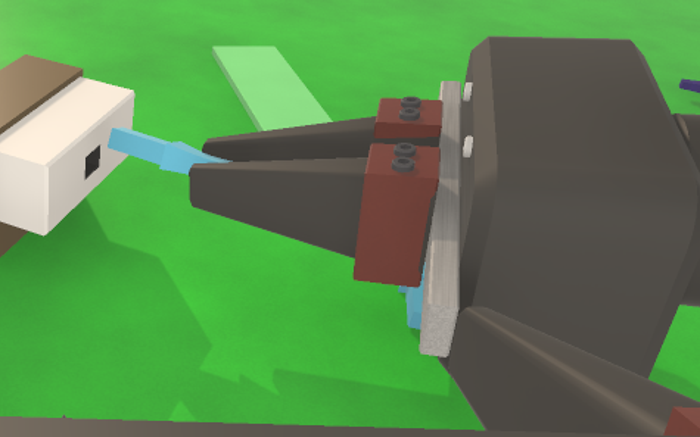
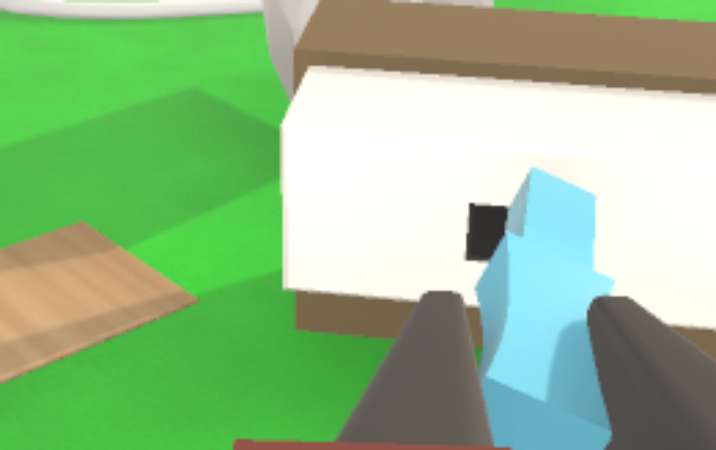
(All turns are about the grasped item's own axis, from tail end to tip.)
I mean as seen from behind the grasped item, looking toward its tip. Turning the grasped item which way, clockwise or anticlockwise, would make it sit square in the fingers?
anticlockwise
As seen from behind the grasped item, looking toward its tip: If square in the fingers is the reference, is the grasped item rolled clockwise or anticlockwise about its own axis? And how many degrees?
21° clockwise
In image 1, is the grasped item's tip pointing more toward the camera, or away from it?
away
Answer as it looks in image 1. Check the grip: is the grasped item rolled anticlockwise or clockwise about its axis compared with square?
clockwise
